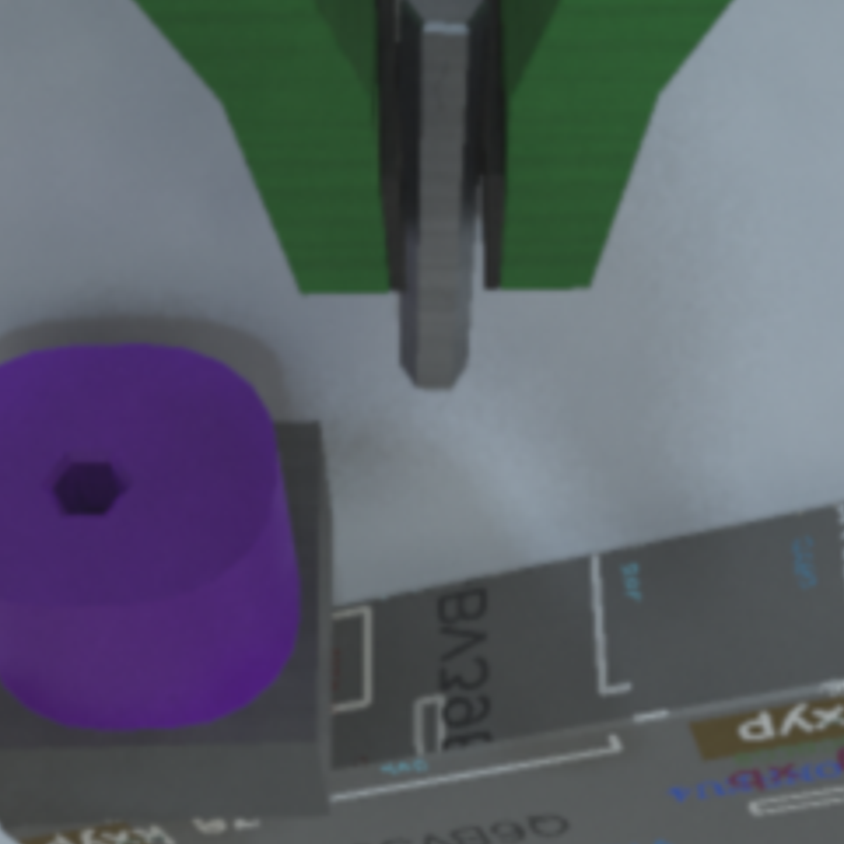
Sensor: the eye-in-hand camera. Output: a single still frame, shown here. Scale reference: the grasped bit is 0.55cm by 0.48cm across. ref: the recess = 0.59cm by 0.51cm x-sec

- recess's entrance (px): [86, 483]
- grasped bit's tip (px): [433, 367]
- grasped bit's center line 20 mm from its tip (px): [439, 183]
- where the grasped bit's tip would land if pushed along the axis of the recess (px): [434, 382]
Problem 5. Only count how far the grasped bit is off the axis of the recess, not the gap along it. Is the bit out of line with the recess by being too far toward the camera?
No
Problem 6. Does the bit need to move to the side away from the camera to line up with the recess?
No
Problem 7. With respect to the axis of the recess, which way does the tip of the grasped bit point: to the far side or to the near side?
far side
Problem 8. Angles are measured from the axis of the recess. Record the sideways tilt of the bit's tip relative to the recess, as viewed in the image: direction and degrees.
Left, 1.7°
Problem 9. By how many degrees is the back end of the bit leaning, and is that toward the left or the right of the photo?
1.7°, toward the right.
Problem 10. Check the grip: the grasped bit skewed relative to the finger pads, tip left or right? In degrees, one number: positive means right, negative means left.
-2.5
